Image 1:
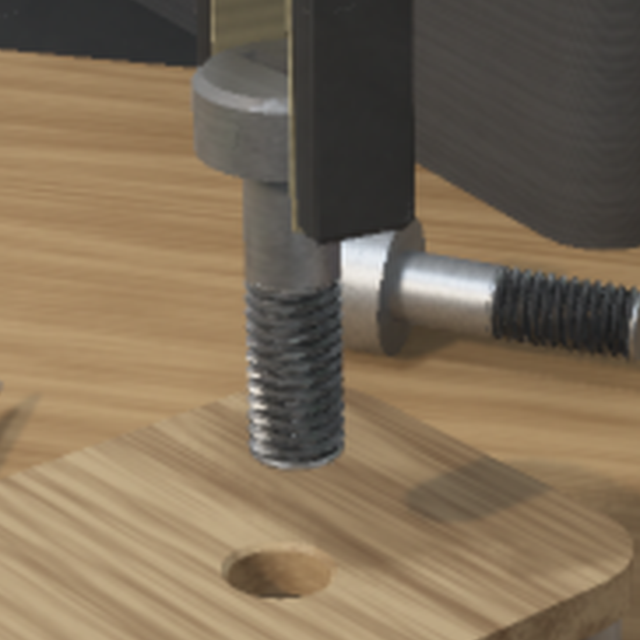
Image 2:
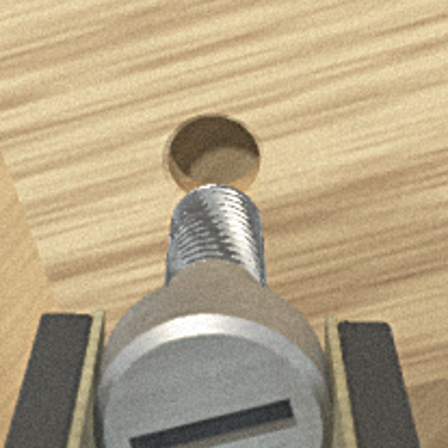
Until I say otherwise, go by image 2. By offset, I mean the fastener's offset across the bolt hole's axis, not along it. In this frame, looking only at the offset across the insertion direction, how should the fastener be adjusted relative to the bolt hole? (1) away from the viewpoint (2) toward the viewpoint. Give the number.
2

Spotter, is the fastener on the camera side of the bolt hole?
No

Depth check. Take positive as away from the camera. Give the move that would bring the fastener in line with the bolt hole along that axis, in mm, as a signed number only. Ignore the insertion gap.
-2.0

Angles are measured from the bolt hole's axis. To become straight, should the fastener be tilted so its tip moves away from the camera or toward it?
It should be tilted so its tip moves toward the camera.

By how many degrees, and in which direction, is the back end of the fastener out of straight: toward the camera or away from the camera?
1.9°, toward the camera
